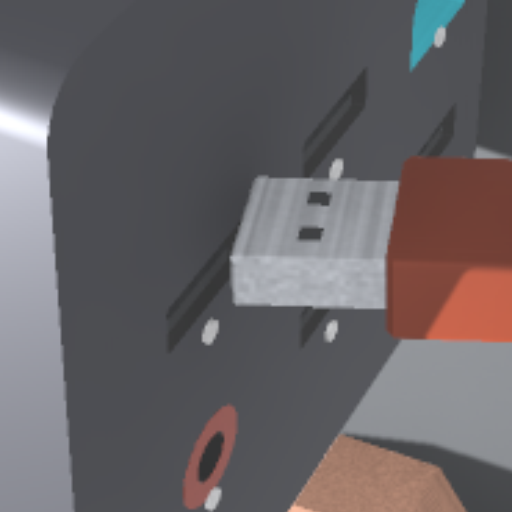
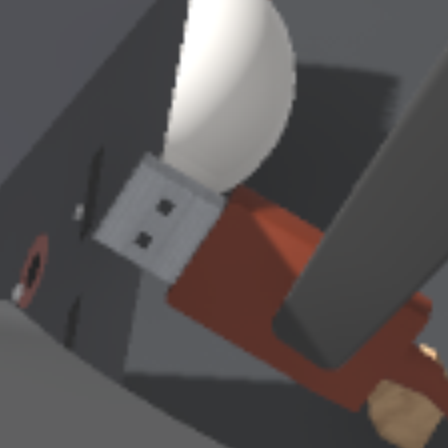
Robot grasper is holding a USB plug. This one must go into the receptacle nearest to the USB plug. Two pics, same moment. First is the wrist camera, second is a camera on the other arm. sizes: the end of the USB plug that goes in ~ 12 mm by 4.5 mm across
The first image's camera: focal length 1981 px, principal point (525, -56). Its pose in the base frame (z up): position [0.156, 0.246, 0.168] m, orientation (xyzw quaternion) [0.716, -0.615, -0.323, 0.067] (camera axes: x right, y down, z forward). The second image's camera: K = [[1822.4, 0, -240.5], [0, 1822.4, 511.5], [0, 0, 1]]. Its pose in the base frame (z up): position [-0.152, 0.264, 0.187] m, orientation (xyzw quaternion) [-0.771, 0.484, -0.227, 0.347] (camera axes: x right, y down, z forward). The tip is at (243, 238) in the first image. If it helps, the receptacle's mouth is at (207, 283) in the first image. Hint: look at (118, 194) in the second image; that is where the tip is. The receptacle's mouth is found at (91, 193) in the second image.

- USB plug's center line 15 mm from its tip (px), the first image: (433, 244)
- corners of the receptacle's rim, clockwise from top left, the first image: (245, 214), (245, 258), (167, 356), (166, 311)
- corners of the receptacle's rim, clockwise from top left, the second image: (105, 141), (92, 226), (79, 243), (91, 158)
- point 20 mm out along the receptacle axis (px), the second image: (246, 235)
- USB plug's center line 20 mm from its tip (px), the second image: (254, 275)
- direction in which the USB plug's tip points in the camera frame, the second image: [-0.85, -0.52, 0.05]
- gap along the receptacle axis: 2 mm
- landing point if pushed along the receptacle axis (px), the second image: (101, 190)
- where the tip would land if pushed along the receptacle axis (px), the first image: (218, 229)
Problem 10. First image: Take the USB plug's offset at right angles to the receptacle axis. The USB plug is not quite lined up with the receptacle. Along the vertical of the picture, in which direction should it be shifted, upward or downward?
Downward
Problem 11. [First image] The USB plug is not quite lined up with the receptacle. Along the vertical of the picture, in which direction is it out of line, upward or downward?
Upward
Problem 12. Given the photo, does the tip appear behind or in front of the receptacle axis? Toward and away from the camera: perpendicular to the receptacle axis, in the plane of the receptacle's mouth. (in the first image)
in front
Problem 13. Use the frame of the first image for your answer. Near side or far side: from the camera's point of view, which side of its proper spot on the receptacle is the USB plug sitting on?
Near side
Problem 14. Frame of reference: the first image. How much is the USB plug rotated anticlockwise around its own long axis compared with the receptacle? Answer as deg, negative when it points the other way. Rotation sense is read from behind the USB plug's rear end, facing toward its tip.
-10
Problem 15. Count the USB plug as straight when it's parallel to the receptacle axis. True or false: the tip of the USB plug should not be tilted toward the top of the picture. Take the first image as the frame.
False
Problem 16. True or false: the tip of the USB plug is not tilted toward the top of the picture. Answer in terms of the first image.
True
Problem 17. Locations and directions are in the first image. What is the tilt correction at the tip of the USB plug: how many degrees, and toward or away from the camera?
11° away from the camera
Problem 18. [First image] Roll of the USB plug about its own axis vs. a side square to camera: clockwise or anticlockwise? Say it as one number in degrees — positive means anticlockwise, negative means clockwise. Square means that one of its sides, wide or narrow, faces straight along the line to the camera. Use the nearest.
32
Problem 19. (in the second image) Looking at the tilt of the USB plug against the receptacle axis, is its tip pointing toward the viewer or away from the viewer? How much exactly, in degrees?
14 degrees toward
